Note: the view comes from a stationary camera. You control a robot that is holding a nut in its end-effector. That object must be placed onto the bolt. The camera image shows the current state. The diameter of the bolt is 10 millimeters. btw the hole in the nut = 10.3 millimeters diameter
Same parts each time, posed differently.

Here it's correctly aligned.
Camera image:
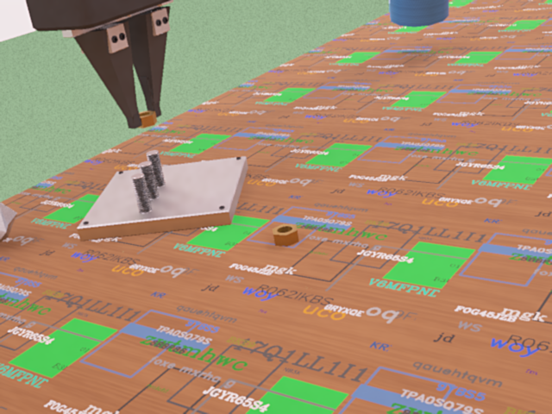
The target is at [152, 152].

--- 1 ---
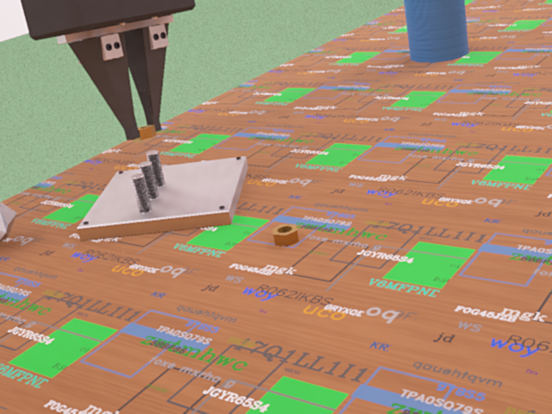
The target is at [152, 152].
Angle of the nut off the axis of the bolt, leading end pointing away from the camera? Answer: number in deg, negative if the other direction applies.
-9
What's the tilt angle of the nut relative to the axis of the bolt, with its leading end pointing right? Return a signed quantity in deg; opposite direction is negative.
1
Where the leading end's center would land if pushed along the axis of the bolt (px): [148, 152]
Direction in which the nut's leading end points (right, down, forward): [0.19, 0.95, 0.24]

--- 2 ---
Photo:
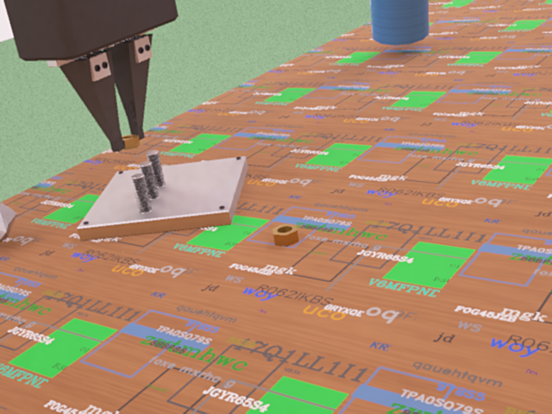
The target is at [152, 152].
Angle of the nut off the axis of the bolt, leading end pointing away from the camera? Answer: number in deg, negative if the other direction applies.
-4
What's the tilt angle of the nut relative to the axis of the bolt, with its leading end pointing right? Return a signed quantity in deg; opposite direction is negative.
-4
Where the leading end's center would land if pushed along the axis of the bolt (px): [129, 148]
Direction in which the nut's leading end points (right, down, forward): [0.09, 0.95, 0.31]

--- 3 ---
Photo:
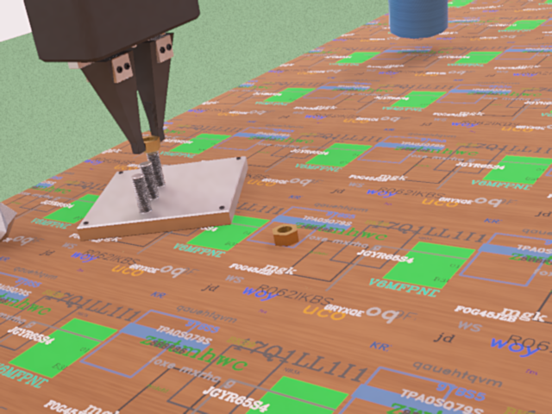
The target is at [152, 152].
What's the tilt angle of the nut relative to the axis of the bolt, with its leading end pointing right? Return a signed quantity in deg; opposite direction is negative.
-4
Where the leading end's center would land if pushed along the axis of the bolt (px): [150, 152]
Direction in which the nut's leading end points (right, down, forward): [0.09, 0.92, 0.39]

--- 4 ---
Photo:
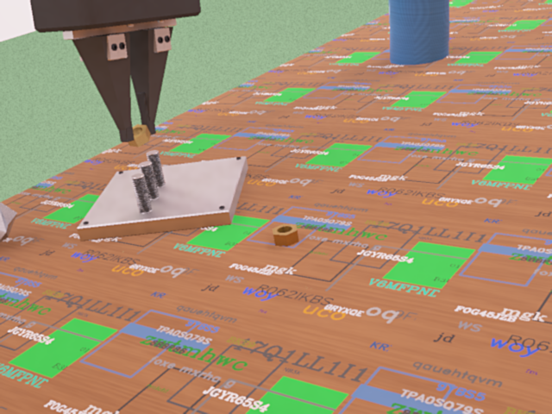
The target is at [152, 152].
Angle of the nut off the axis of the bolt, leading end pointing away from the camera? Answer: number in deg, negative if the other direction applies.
17
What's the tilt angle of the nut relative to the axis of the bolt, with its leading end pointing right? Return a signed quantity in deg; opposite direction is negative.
12
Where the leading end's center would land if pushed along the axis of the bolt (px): [144, 156]
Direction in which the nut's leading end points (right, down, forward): [0.29, 0.71, 0.64]

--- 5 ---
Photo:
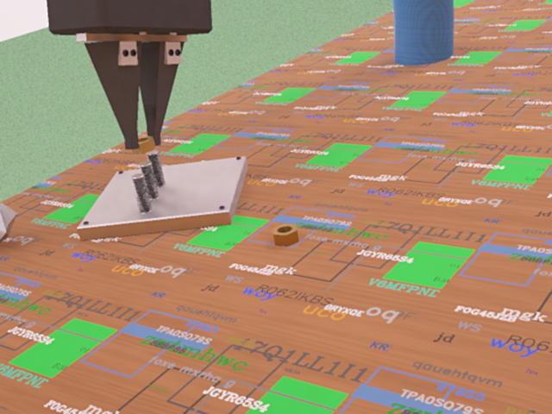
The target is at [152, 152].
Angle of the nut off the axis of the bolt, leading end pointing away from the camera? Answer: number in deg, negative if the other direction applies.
1
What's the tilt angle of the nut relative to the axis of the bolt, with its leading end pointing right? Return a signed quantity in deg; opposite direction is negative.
2
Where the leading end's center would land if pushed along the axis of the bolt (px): [145, 156]
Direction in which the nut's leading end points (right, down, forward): [0.18, 0.90, 0.40]

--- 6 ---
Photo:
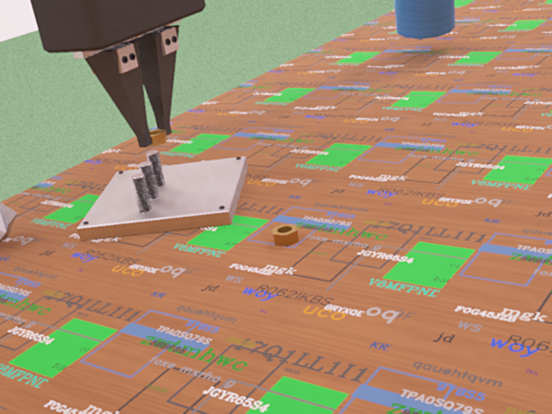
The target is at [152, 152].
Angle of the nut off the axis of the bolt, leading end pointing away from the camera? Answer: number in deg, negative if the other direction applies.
0
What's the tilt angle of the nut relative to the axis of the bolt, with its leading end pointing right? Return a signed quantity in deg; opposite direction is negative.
0
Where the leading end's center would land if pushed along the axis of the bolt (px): [158, 152]
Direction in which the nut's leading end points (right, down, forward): [0.15, 0.91, 0.38]
